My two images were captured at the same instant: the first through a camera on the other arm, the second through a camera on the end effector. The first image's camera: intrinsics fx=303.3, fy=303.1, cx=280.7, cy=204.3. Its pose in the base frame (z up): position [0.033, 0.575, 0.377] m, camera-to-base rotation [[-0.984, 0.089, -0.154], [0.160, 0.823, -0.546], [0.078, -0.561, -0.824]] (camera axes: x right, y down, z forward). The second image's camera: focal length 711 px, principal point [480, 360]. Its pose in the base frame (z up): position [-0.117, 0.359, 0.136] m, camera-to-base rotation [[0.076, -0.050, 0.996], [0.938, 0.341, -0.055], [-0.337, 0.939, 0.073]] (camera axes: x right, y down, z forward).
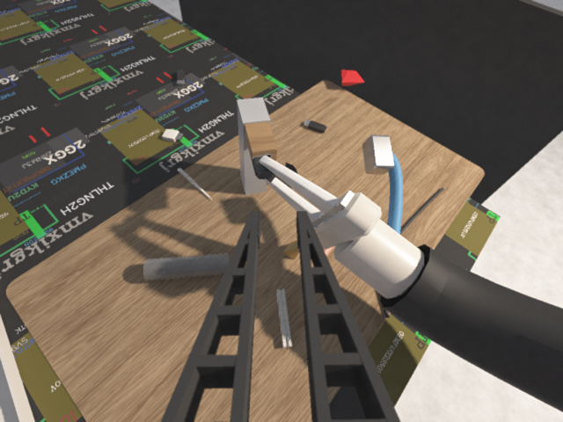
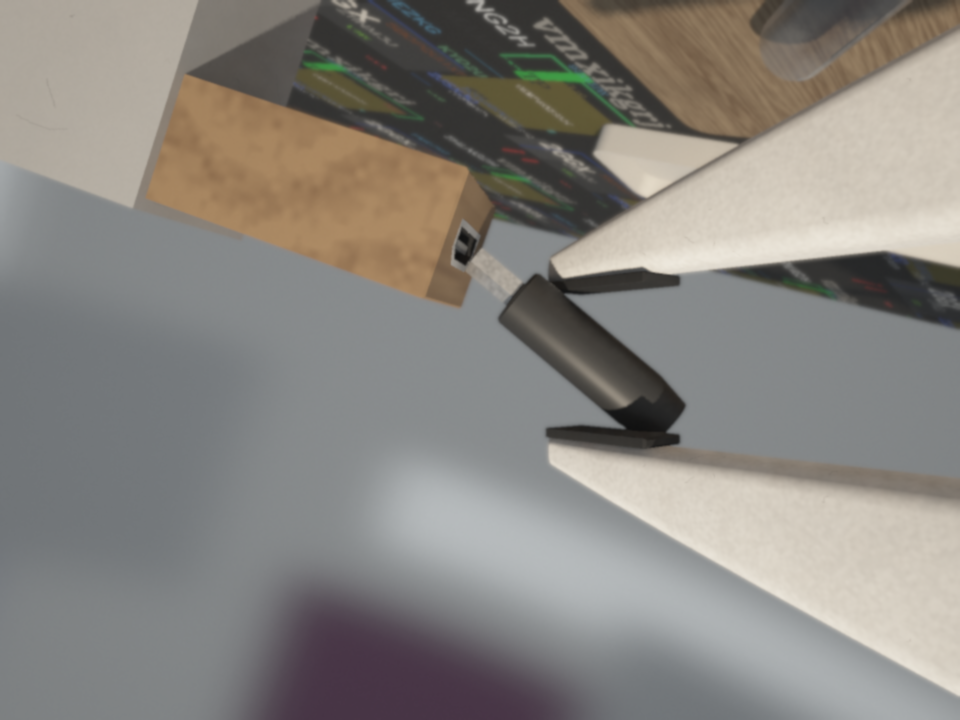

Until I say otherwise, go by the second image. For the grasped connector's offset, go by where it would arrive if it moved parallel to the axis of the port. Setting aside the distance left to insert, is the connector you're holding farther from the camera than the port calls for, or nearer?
Farther

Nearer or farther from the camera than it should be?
farther

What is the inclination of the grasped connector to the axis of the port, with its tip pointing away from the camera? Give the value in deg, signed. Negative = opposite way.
-2.2

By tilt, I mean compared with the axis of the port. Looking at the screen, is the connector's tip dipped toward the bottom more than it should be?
No
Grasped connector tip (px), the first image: [258, 157]
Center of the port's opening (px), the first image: [264, 156]
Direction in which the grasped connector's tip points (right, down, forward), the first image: [-0.20, -0.57, 0.79]
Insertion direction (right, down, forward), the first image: [-0.24, -0.81, 0.53]
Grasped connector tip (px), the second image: [476, 262]
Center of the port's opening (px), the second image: [464, 248]
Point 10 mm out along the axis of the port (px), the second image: [524, 268]
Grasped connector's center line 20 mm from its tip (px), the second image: [568, 340]
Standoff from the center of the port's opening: 1.1 mm
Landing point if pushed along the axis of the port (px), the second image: [470, 260]
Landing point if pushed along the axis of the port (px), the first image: [258, 156]

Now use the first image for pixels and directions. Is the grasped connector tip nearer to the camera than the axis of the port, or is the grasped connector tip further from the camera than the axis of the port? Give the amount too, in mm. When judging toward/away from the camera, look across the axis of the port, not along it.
2.6 mm nearer

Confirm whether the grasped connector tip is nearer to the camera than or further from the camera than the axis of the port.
Nearer

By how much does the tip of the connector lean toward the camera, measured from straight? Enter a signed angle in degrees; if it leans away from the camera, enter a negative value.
-20.6°

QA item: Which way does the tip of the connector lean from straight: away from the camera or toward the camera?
The tip leans 20.6° away from the camera.
